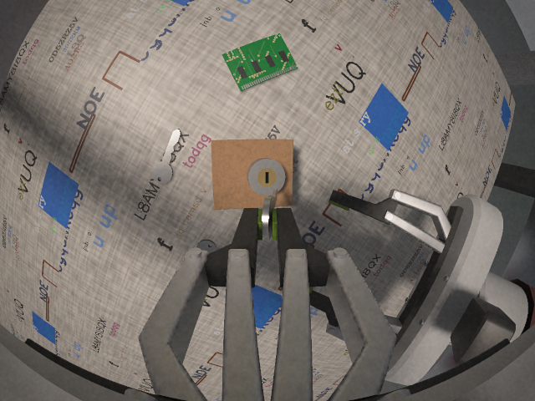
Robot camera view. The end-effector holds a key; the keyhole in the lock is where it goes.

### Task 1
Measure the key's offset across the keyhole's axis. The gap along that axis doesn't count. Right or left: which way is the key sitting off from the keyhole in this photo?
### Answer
right
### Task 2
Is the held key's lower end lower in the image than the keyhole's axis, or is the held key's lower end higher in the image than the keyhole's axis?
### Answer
Lower
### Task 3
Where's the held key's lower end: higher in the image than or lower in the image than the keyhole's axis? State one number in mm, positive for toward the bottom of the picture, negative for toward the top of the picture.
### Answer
7.2
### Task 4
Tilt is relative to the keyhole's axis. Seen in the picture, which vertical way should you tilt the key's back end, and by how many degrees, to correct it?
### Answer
Up, 5°
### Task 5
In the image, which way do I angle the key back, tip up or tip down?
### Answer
Tip down
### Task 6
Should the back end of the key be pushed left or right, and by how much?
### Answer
Right, 17°
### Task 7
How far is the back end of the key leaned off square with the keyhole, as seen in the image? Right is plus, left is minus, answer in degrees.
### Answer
-17°
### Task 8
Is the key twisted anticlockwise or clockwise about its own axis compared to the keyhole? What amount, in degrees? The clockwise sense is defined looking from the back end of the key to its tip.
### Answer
Anticlockwise, 1°
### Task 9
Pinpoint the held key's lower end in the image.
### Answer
(275, 192)
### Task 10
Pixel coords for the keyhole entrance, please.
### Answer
(267, 177)
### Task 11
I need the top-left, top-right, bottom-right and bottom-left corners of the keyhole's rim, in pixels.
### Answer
(265, 171), (268, 171), (268, 183), (265, 183)
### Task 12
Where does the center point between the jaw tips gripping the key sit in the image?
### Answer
(267, 216)
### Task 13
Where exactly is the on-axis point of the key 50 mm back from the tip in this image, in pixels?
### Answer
(265, 225)
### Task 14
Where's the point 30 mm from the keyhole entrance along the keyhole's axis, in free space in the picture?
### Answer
(276, 185)
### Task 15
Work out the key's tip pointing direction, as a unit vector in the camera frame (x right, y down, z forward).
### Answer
[0.13, -0.34, 0.93]
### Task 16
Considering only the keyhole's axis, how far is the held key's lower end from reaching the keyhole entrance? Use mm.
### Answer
Can't tell exactly when looking along the axis: probably 9 to 27 mm. A look from the side would settle it.
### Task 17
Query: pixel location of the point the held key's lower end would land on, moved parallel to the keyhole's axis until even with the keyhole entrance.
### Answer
(271, 187)
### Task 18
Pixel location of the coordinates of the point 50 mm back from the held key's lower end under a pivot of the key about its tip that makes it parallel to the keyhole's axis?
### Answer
(299, 216)
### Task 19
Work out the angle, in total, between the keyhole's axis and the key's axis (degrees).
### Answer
18°
